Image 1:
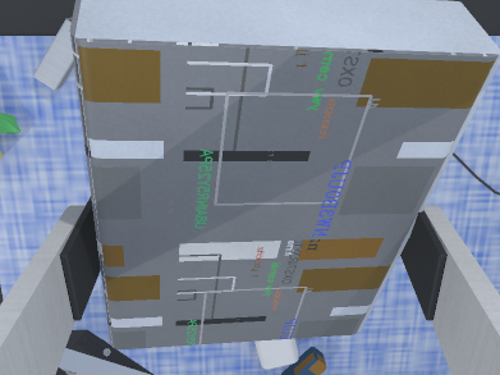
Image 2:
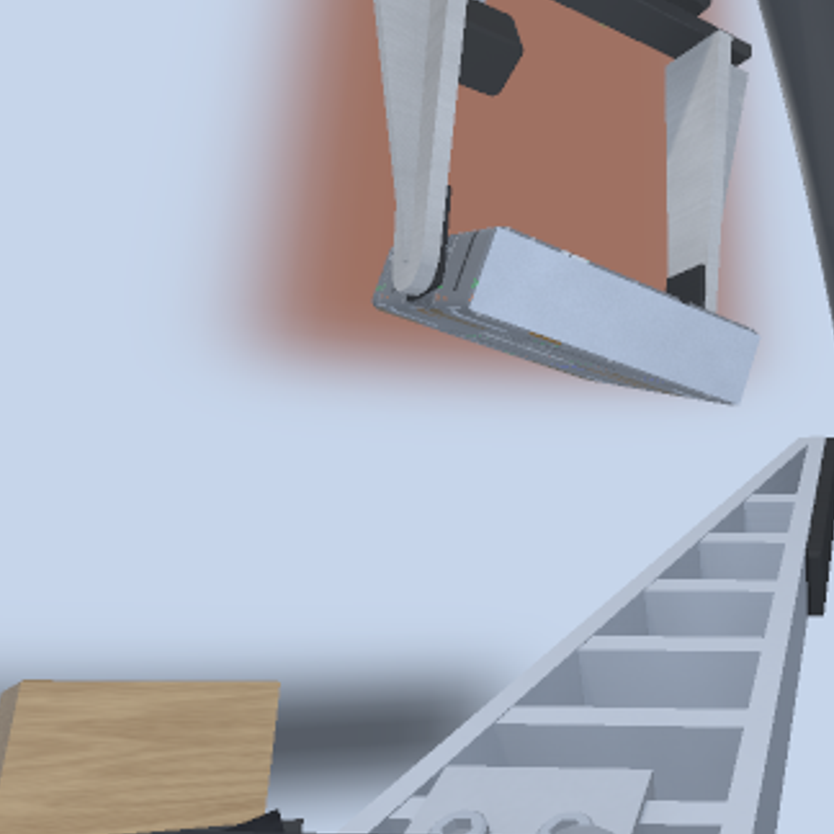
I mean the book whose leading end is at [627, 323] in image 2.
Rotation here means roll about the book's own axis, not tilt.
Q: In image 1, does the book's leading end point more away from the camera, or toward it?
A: away
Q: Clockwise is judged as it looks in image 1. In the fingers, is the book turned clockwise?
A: no
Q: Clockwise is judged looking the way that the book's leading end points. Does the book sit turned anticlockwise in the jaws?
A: yes
